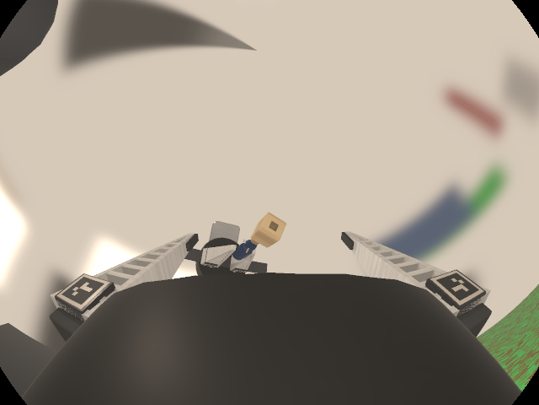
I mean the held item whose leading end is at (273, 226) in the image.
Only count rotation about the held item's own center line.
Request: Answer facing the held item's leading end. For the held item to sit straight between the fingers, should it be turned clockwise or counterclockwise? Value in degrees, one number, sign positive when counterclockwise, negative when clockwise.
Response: 20
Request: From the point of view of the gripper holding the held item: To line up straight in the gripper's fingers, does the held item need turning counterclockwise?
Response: no
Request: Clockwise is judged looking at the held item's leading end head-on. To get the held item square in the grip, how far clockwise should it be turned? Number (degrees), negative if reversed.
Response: -20
